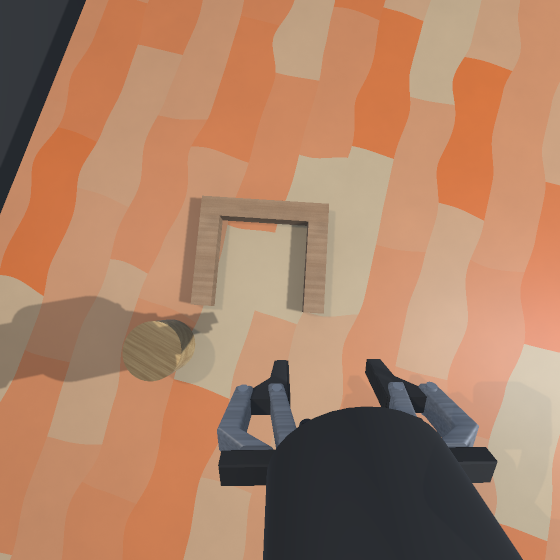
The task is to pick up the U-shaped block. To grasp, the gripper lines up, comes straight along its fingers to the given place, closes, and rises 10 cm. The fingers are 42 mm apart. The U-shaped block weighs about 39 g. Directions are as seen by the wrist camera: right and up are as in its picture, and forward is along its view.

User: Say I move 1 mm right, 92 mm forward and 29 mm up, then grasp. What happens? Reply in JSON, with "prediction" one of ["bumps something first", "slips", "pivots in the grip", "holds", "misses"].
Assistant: {"prediction": "holds"}

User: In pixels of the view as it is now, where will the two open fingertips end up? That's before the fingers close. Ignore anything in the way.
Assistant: (286, 300) and (332, 300)

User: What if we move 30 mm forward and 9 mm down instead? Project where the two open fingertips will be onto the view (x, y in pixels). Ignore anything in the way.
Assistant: (287, 364) and (350, 363)

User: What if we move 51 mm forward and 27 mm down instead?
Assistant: (286, 381) and (342, 380)

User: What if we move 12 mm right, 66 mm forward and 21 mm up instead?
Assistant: (300, 313) and (353, 312)

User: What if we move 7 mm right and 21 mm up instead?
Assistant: (301, 329) and (378, 328)

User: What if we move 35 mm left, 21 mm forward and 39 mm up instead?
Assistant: (231, 292) and (298, 291)

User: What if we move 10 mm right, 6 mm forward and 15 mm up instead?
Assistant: (306, 337) and (380, 335)

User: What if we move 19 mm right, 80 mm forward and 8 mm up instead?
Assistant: (307, 326) and (356, 325)

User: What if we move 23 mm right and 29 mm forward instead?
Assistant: (321, 352) and (385, 351)
